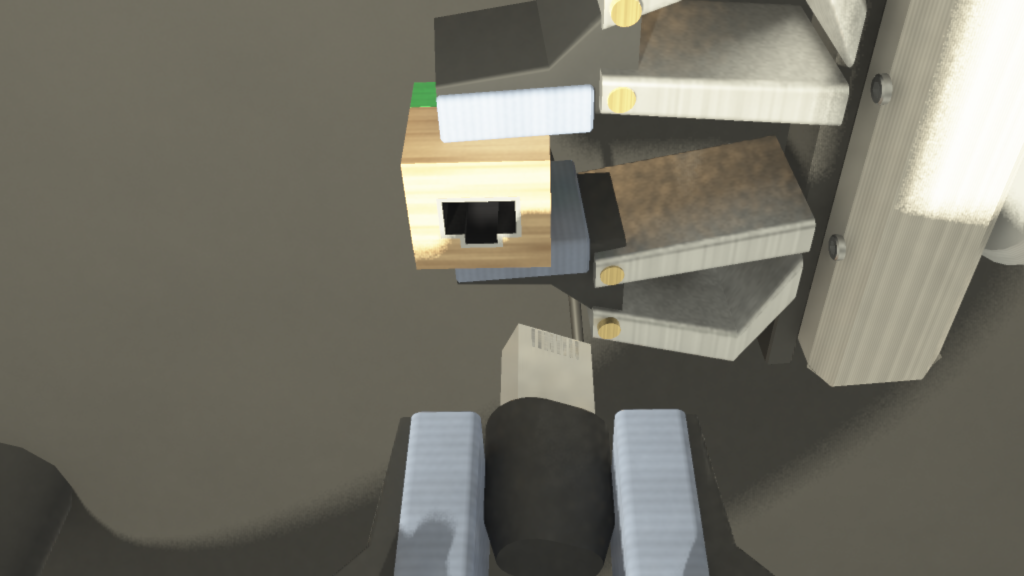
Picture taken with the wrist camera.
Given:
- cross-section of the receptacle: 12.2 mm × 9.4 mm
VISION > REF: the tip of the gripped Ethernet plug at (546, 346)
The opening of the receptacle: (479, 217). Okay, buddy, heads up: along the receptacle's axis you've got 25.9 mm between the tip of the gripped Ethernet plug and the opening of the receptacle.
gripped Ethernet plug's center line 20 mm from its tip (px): (547, 457)
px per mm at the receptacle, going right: 6.0
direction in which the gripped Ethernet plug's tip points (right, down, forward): [0.02, -0.70, 0.71]
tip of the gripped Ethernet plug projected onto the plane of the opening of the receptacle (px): (544, 232)
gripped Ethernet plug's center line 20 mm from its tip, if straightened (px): (547, 457)
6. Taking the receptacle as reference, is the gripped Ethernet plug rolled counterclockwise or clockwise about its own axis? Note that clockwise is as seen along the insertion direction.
clockwise
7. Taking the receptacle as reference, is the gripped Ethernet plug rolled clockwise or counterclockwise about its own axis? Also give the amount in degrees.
24 deg clockwise
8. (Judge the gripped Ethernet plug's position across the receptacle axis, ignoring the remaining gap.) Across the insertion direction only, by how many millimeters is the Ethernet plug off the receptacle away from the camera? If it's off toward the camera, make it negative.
+3 mm
